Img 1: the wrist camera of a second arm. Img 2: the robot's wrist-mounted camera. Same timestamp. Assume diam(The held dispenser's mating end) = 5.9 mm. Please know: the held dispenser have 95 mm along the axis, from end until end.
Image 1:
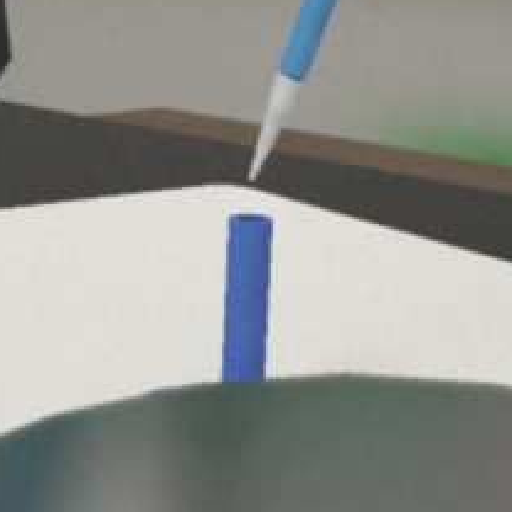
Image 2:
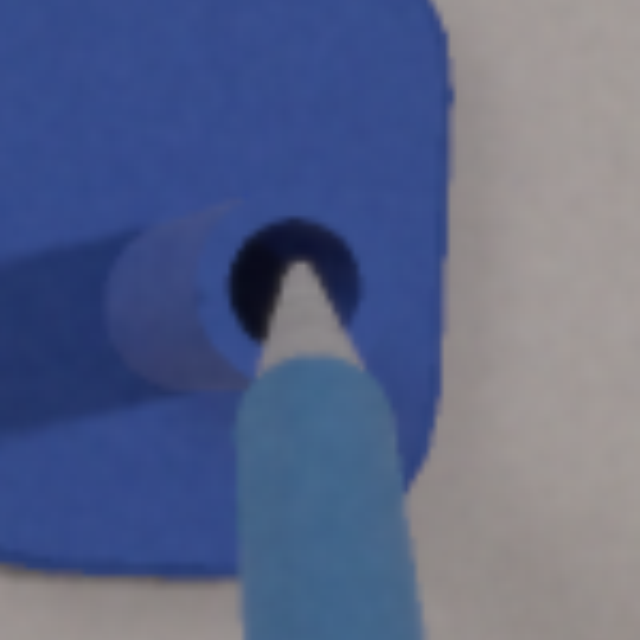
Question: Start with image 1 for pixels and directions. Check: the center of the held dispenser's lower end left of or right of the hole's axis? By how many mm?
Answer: Left, 0.2 mm
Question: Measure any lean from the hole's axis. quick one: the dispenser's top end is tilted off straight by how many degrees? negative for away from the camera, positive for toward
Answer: +5.0°
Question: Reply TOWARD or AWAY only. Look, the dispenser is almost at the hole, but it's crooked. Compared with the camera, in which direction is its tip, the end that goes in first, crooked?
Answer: AWAY
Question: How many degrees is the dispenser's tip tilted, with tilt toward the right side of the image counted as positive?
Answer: -17.5°
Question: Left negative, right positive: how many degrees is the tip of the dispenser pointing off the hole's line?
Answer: -17.5°
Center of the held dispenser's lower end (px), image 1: [251, 178]
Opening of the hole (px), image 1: [250, 218]
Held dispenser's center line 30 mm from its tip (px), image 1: [300, 50]
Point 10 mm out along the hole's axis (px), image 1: [253, 172]
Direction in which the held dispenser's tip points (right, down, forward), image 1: [-0.36, 0.93, 0.13]
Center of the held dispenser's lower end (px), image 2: [299, 274]
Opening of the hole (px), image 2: [294, 286]
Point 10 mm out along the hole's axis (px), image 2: [325, 281]
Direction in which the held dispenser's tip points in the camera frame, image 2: [-0.05, -0.13, 0.99]
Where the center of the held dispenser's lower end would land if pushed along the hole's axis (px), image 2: [273, 279]
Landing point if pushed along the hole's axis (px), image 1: [249, 219]
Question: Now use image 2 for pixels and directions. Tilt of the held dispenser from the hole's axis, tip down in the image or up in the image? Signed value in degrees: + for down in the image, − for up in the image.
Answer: -16.8
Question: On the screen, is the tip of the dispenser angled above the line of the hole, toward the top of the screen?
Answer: Yes
